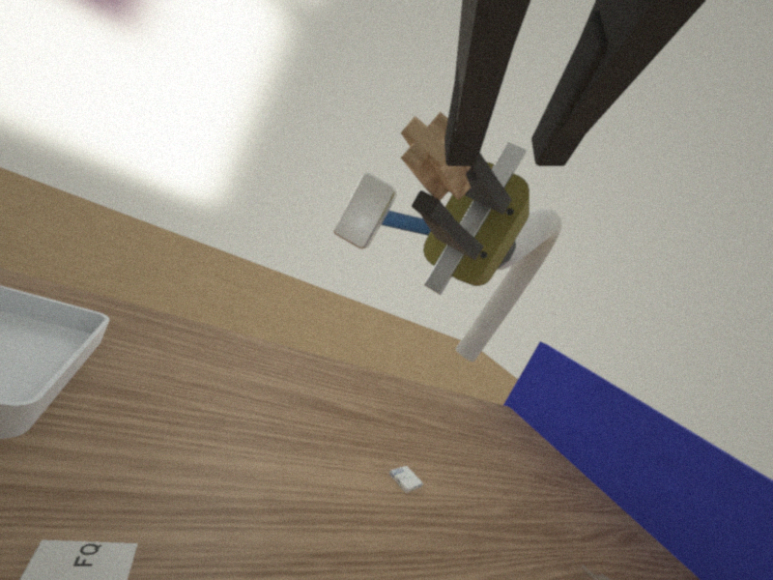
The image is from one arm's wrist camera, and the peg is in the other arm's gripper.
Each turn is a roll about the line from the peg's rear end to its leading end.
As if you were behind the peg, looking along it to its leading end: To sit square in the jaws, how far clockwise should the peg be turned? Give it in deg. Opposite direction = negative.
14
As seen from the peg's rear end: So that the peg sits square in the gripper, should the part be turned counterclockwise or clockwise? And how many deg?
clockwise, 14 deg
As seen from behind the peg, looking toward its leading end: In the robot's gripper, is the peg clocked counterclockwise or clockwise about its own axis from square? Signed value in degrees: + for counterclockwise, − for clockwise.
14
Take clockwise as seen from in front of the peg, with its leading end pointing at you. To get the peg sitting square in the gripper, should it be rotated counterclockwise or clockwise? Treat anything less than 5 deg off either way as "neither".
counterclockwise
